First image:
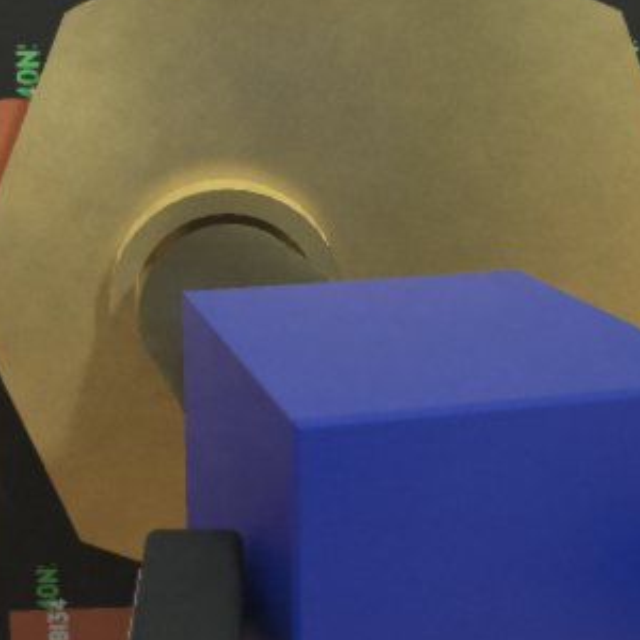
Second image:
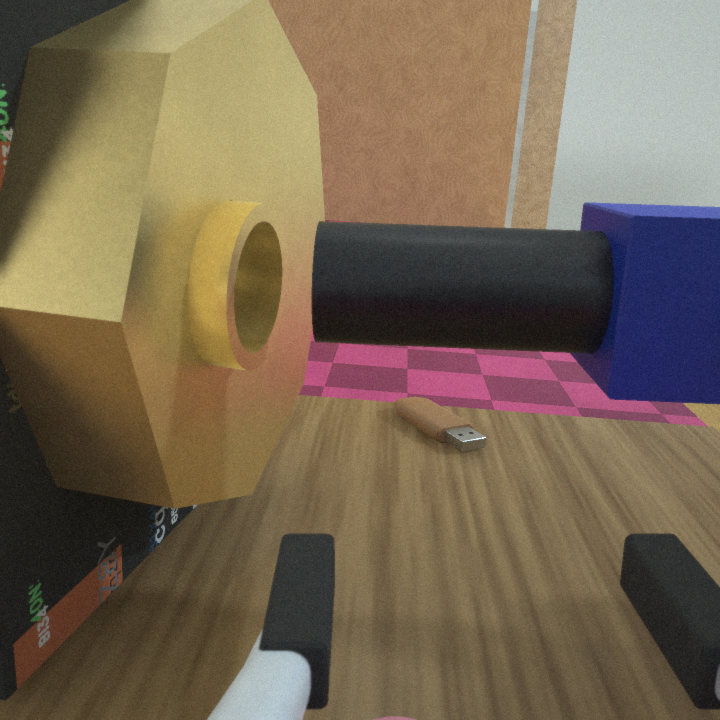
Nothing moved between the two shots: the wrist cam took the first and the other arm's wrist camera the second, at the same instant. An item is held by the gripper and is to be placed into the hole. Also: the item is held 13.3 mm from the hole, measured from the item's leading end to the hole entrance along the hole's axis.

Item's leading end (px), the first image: (226, 310)
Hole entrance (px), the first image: (227, 304)
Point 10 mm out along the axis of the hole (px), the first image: (229, 322)
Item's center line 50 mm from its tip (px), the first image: (328, 420)
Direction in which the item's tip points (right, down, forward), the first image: [-0.25, -0.16, 0.96]
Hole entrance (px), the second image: (260, 287)
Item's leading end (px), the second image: (318, 282)
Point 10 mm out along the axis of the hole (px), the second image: (303, 292)
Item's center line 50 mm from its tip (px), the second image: (554, 291)
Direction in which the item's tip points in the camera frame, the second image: [-1.00, -0.04, 0.04]
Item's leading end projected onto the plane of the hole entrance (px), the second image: (259, 275)
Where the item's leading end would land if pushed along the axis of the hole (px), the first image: (222, 286)

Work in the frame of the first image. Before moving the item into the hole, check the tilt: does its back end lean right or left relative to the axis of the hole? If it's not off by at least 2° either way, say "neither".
Right

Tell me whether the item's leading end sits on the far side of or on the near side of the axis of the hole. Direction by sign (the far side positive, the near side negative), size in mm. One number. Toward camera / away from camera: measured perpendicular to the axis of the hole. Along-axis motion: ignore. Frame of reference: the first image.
-3

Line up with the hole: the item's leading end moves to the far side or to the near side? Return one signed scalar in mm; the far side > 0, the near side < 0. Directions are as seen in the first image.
+3

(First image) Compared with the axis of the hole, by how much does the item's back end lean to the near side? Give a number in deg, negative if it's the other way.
+0.6

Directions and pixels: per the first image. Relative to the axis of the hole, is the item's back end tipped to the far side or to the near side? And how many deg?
Near side, 0.6°

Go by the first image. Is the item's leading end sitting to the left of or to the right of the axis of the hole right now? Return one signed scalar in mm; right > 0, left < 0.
0

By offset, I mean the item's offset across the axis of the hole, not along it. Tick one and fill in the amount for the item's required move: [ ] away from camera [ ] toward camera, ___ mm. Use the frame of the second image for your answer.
Away from camera, 1 mm

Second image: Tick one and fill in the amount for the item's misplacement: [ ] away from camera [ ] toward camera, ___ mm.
Toward camera, 1 mm
